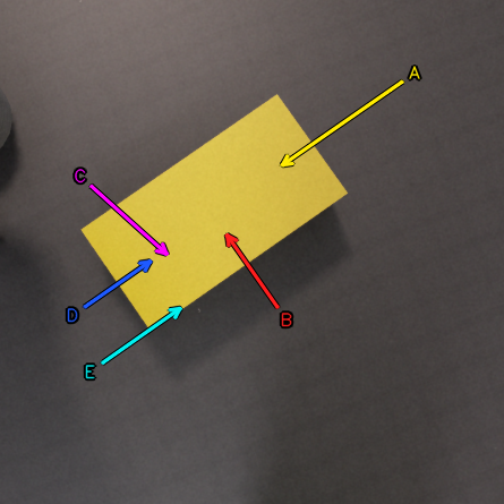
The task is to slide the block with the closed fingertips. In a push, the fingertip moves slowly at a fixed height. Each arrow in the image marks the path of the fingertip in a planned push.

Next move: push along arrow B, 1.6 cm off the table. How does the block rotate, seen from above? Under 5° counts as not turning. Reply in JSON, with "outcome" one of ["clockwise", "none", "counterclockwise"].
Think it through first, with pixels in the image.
The push goes from [277, 307] to [227, 235].
In the image, it goes mostly up.
The center of mass is at [214, 215].
The push's line passes through the center of mass.
Pushing up, through the center of mass, slides it with almost no turn.
Answer: {"outcome": "none"}
